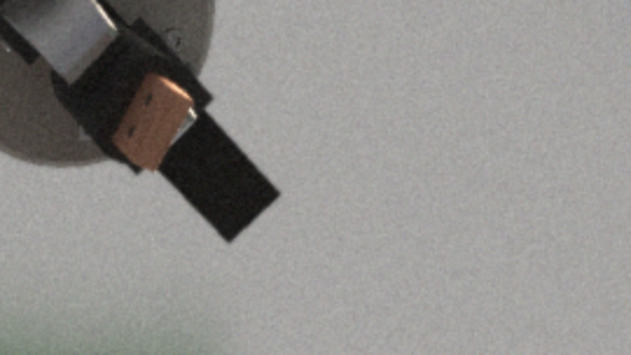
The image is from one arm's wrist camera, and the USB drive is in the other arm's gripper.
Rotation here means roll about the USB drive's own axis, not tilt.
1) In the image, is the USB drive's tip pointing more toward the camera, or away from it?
toward

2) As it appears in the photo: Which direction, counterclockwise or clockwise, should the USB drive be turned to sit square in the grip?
clockwise

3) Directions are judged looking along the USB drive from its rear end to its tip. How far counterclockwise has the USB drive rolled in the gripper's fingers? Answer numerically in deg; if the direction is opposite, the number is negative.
-16

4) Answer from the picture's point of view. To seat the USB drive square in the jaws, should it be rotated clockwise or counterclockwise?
clockwise
